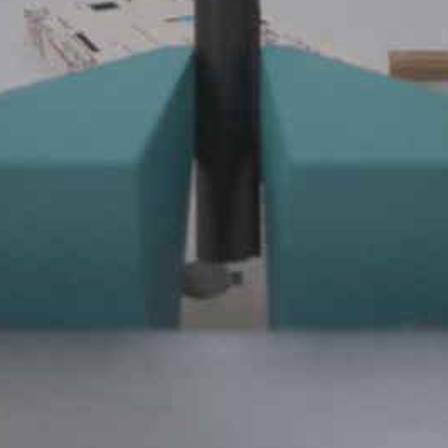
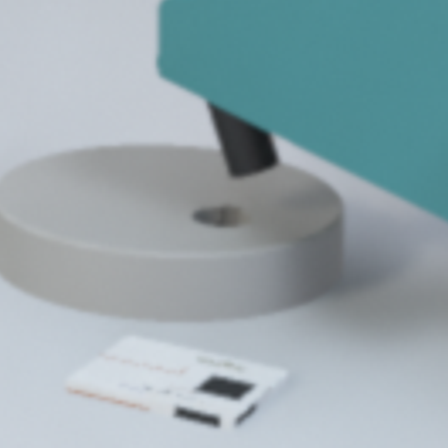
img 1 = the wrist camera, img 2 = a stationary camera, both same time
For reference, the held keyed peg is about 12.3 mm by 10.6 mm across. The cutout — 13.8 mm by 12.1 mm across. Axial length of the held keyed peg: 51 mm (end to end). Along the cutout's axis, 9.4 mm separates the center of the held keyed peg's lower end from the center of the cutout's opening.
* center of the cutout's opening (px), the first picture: (203, 278)
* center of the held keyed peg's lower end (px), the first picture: (224, 255)
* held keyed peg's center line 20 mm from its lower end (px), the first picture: (223, 147)
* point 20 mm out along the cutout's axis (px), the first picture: (201, 190)
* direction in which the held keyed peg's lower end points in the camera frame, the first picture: [0.01, 1.00, 0.00]
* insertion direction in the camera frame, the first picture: [0.00, 0.93, 0.36]
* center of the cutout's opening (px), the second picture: (221, 217)
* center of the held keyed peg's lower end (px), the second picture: (255, 169)
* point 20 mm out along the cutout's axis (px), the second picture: (225, 119)
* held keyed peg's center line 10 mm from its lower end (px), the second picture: (239, 121)
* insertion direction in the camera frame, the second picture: [-0.03, 0.99, 0.14]
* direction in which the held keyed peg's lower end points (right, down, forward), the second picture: [0.31, 0.95, 0.00]
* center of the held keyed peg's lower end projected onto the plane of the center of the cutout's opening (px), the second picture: (253, 215)
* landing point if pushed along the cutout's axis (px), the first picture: (224, 296)
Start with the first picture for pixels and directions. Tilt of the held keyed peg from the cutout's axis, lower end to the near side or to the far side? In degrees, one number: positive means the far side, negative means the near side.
-21
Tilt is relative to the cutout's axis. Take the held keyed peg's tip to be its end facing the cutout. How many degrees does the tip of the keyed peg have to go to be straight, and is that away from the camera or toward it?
21°, away from the camera
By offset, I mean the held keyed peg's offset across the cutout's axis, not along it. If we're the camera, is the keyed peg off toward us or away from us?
toward us
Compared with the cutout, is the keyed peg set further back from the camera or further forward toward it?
Further forward
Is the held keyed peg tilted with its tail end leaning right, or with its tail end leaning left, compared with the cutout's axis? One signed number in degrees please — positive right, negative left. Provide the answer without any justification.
1
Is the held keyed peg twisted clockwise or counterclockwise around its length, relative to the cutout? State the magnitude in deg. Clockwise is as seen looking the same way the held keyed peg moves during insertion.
2° clockwise
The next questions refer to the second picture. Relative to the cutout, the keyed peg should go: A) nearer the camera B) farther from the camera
A
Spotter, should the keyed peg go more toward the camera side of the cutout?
Yes
